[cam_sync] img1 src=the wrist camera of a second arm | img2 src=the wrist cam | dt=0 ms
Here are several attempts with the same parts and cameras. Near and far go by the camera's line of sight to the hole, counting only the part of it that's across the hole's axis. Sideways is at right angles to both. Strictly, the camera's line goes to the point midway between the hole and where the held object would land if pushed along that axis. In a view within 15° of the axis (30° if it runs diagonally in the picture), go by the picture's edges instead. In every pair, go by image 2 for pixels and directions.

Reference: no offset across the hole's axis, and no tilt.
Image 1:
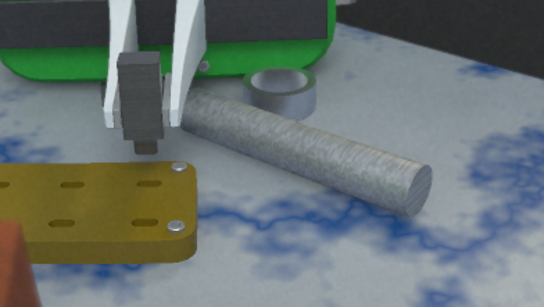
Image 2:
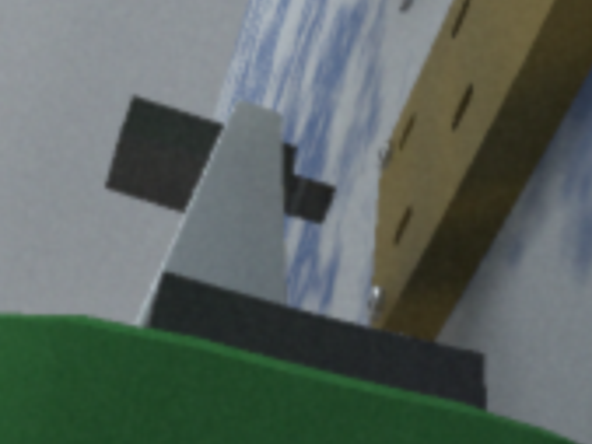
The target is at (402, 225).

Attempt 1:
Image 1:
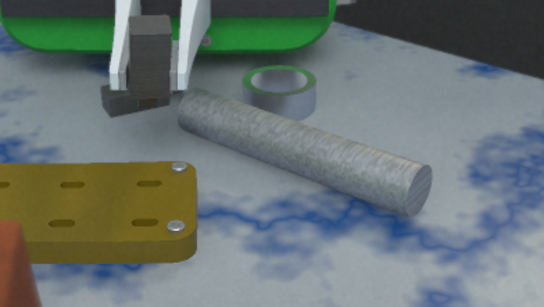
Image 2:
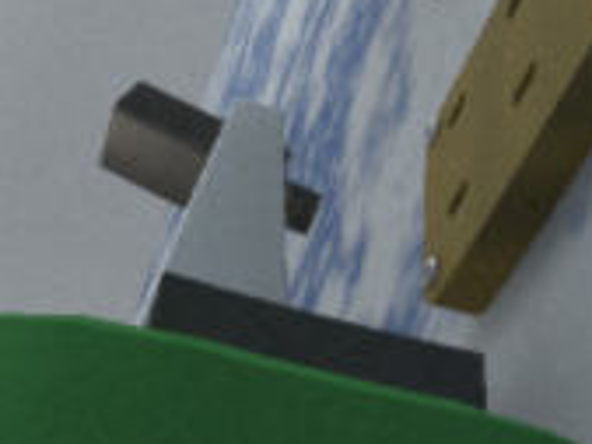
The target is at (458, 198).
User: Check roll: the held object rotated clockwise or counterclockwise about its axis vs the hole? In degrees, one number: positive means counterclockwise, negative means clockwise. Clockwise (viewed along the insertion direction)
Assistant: 8

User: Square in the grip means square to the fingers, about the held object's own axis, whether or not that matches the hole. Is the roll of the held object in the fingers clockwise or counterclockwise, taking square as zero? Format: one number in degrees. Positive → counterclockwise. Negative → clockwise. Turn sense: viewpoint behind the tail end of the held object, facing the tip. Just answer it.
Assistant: 8

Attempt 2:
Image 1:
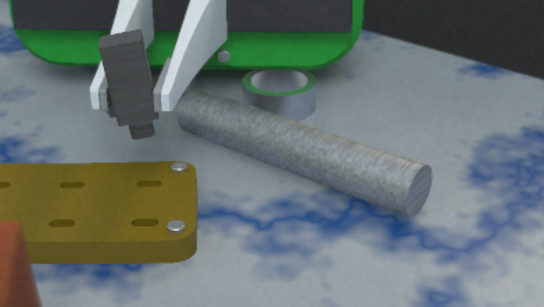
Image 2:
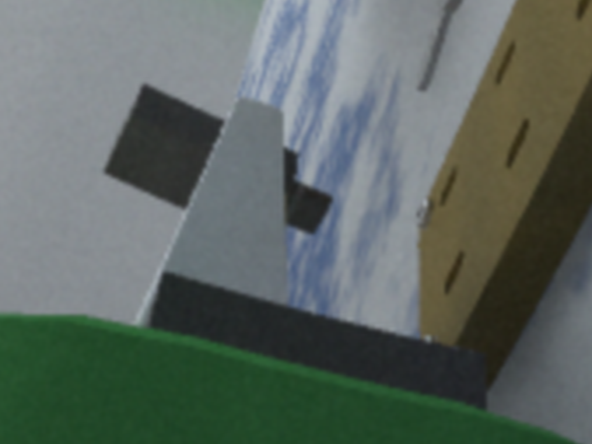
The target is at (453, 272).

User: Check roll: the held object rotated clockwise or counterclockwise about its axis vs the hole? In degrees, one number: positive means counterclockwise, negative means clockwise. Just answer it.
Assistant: 4

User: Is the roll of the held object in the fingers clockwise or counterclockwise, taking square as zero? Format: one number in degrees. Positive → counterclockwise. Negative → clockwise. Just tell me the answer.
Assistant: 11

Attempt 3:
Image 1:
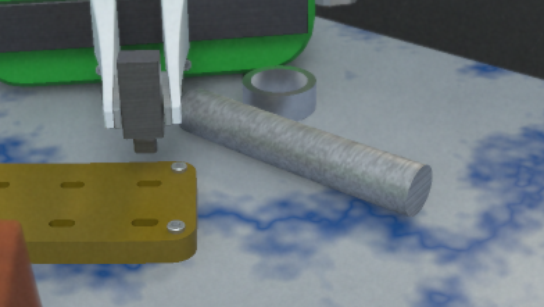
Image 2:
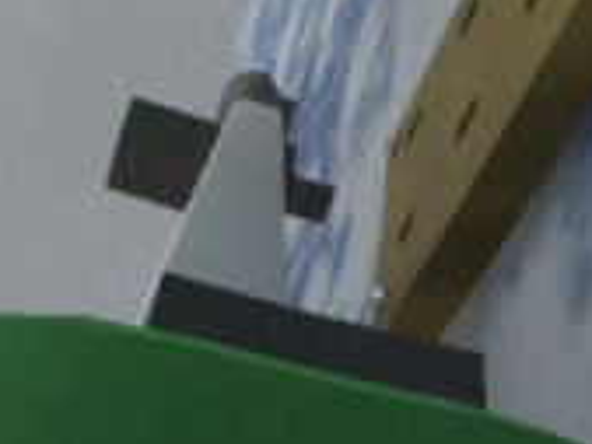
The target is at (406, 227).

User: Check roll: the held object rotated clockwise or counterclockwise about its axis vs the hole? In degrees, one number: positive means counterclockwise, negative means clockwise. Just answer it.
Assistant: 0

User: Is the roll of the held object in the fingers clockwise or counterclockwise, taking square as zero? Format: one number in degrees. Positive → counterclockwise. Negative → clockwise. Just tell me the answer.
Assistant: -5

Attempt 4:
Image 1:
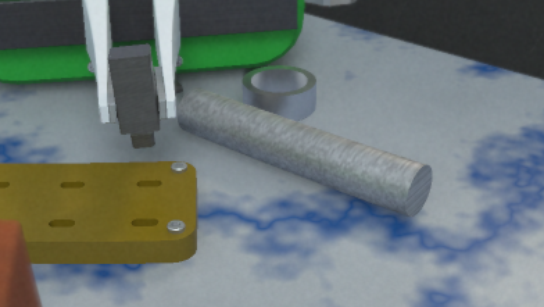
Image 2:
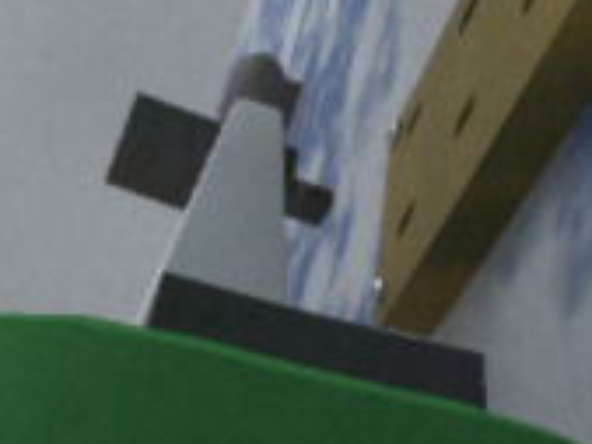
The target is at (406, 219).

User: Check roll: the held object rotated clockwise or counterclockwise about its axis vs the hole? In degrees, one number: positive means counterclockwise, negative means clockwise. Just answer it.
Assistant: 2

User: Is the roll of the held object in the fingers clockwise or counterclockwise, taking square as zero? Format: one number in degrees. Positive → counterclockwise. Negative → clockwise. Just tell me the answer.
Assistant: -4
